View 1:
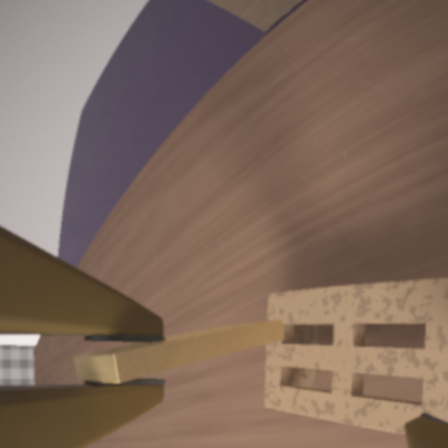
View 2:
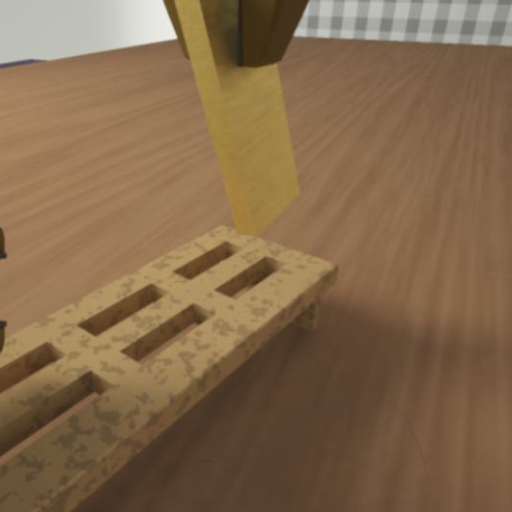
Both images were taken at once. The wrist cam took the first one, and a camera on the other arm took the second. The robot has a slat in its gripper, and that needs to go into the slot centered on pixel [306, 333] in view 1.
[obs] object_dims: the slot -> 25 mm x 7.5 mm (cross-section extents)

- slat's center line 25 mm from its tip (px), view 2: (250, 123)
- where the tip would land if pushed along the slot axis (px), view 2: (266, 266)
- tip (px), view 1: (255, 331)
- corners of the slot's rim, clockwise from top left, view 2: (213, 290), (266, 255), (287, 263), (235, 299)
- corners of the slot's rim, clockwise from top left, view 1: (282, 323), (334, 322), (333, 345), (281, 344)
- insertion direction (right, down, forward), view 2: [0.00, 0.85, 0.53]
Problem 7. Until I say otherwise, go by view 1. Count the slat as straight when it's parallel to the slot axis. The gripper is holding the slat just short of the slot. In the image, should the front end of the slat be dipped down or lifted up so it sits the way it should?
down
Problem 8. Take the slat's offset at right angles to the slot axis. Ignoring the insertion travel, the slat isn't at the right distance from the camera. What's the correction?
Bring it closer to the camera.
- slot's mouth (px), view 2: (251, 276)
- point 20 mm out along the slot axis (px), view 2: (254, 209)
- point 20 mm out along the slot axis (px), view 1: (261, 330)
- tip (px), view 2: (270, 213)
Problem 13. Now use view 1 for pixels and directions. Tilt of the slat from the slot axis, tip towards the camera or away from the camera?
away
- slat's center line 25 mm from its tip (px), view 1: (197, 344)
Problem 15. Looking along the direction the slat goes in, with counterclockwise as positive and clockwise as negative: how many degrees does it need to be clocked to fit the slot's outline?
-2.9°
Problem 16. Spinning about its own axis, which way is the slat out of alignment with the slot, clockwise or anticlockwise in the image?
It's out anticlockwise.
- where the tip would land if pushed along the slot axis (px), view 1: (291, 333)
